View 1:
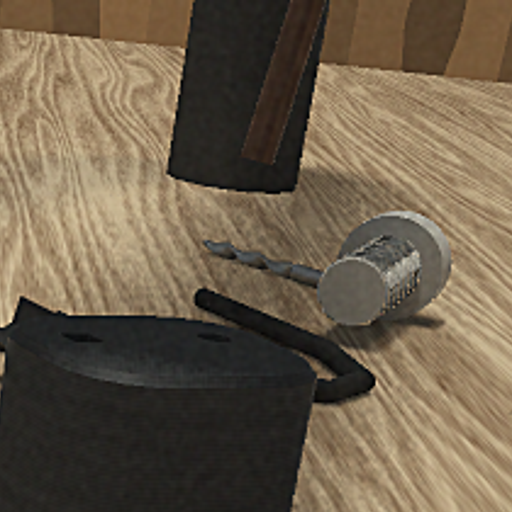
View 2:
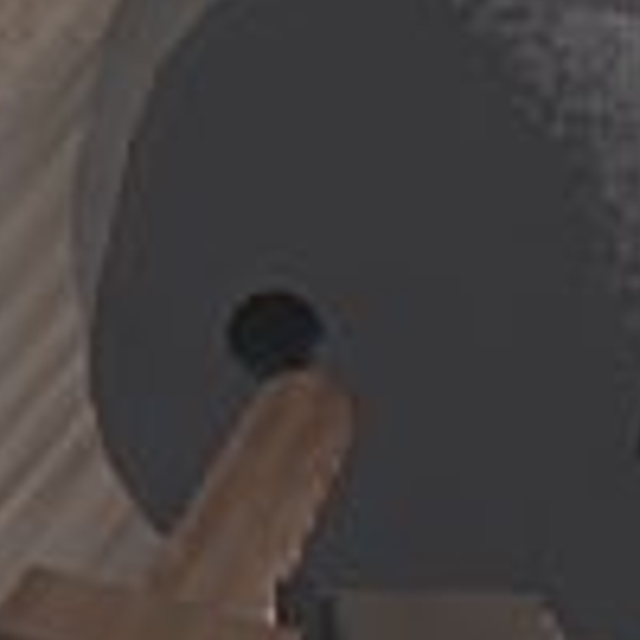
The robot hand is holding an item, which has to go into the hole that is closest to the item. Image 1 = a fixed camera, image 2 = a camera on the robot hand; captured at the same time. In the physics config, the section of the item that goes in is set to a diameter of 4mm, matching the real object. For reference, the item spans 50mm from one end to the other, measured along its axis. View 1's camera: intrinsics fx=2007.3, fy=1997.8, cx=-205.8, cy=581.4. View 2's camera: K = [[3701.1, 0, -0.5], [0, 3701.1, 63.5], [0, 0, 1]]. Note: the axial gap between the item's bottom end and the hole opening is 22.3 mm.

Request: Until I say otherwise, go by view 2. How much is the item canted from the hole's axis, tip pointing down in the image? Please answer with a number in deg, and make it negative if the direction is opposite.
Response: +1

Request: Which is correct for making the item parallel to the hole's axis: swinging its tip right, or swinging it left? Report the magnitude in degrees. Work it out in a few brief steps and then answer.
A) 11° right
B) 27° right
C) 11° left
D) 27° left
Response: Tip at (300, 422)
30 mm back along its center line: (198, 615)
If it were straight, that would be at (379, 637)
The difference has a component of 179.9 px left
At about 32.61 px/mm, that's 179.9 / 32.61 = 5.5 mm
Its tail end leans asin(5.5 / 30) = 11° that way, so its tip points right
Final answer: C

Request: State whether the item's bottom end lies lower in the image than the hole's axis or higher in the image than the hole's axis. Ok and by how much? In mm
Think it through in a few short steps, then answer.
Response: Tip at (300, 422), hole at (274, 336)
Gap along the axis ≈ 22.3 mm
Pushed straight in, it lands at (260, 313)
Its miss has a component of 23.2 px up in the image
Scale that way ≈ 22.03 px/mm
Offset = 23.2 / 22.03 = 1.1 mm
Final answer: Higher, 1.1 mm
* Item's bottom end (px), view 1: (256, 160)
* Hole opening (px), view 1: (214, 337)
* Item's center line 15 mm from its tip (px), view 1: (296, 37)
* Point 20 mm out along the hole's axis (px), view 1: (242, 178)
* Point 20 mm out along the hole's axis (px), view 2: (312, 436)
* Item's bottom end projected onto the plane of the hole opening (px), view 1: (224, 339)

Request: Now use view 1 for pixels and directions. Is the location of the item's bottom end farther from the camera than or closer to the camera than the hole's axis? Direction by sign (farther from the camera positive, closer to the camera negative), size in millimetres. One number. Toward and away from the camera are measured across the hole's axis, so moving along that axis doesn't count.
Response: -0.2

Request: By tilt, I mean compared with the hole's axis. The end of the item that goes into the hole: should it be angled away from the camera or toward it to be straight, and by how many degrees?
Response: Away from the camera, 7°
